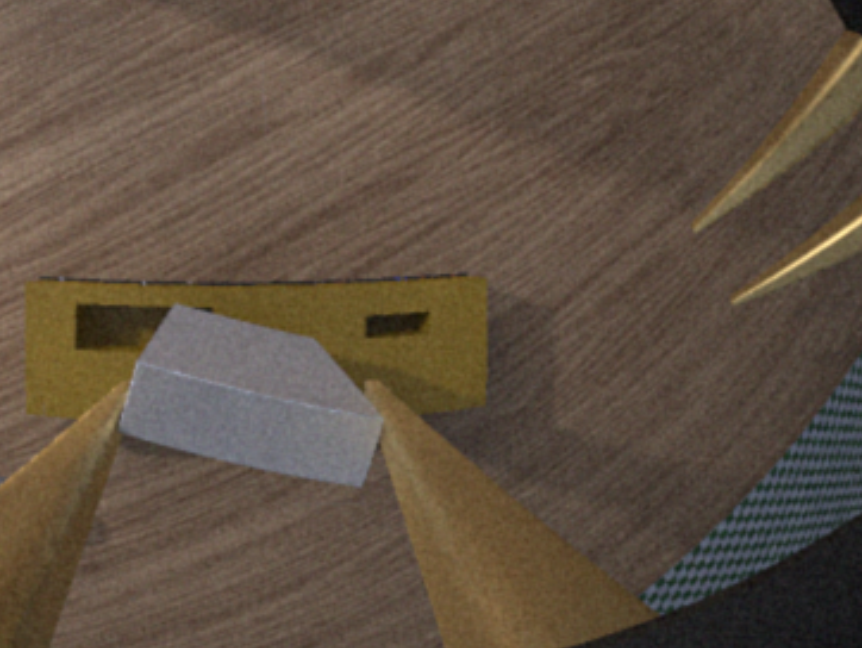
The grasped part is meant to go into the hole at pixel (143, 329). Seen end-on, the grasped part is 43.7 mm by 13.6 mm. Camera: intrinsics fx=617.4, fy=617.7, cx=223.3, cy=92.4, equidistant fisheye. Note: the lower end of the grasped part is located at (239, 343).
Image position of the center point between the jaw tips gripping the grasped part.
(250, 392)
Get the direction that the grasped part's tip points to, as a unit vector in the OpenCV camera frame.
[0.00, 0.22, 0.98]
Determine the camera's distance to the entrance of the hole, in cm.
21.0 cm
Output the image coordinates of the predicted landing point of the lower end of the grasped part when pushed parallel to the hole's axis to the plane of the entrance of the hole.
(237, 335)
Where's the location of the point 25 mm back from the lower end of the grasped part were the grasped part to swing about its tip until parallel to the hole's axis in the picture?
(242, 357)
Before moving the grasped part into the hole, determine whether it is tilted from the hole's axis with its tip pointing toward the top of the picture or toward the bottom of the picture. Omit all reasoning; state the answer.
up
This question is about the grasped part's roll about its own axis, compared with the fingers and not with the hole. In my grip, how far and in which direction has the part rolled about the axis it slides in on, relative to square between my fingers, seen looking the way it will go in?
15° clockwise
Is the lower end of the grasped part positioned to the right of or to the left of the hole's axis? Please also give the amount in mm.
right, 31.1 mm
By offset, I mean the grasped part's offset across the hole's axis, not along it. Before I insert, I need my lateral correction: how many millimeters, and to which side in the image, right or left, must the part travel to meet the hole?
31.1 mm, left
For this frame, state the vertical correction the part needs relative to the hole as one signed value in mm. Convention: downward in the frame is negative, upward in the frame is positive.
+1.4 mm
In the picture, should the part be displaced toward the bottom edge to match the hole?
No
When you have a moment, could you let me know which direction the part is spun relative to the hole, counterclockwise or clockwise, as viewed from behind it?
Clockwise
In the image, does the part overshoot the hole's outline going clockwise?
Yes.
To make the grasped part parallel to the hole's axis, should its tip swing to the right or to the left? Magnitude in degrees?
0°
